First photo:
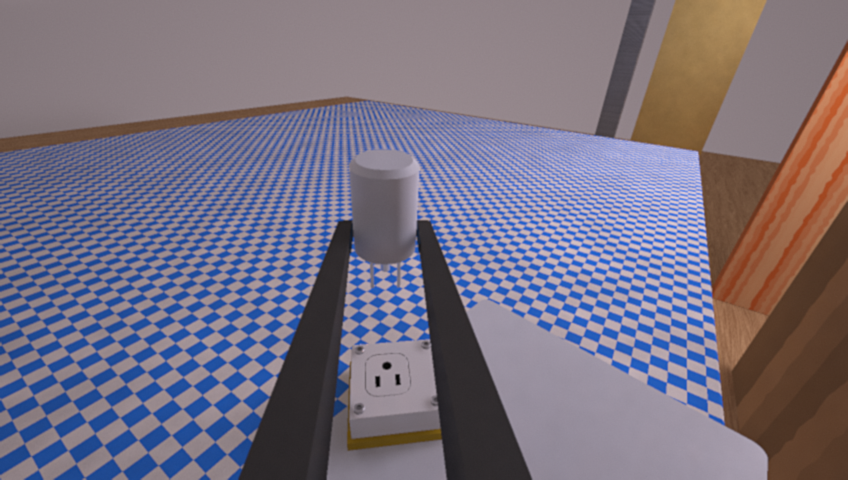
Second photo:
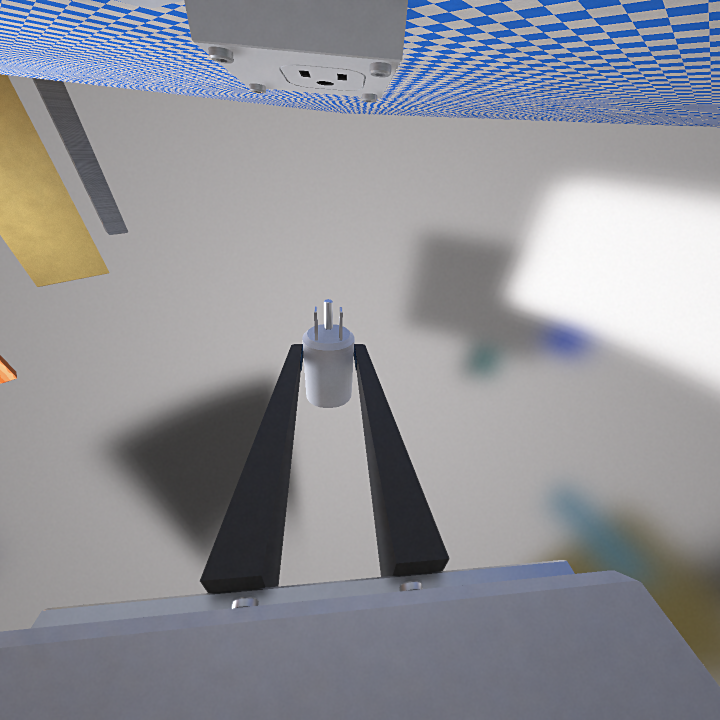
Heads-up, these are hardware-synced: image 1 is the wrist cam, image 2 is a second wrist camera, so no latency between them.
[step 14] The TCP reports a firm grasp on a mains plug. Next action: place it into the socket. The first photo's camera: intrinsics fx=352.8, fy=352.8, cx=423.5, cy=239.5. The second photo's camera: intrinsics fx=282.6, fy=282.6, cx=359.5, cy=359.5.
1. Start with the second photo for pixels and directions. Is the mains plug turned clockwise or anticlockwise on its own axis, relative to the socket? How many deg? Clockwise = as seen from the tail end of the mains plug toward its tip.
3° clockwise
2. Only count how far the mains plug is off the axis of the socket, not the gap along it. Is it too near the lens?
Yes
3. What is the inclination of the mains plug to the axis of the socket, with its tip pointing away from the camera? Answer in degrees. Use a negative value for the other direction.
0
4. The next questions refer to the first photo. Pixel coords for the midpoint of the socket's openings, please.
(387, 373)
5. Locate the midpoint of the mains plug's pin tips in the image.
(385, 277)
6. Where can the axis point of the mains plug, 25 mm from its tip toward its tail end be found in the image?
(385, 235)
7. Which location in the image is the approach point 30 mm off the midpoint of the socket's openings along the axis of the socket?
(387, 342)
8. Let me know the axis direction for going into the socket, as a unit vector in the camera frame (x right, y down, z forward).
[-0.05, 0.83, 0.56]
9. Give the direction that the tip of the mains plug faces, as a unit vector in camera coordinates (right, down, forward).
[-0.05, 0.83, 0.56]
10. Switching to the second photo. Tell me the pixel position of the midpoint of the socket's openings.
(324, 79)
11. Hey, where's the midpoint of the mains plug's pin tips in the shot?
(328, 305)
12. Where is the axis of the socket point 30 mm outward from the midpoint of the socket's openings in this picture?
(325, 178)
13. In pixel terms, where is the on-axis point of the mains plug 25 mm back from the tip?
(328, 346)
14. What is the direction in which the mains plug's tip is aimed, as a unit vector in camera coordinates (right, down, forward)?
[0.05, -0.83, -0.56]
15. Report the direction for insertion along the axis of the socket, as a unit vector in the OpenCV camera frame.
[0.05, -0.83, -0.56]
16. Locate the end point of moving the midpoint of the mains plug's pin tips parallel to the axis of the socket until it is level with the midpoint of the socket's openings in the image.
(326, 76)
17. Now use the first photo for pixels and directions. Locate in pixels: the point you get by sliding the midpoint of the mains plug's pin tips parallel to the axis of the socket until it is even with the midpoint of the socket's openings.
(386, 378)
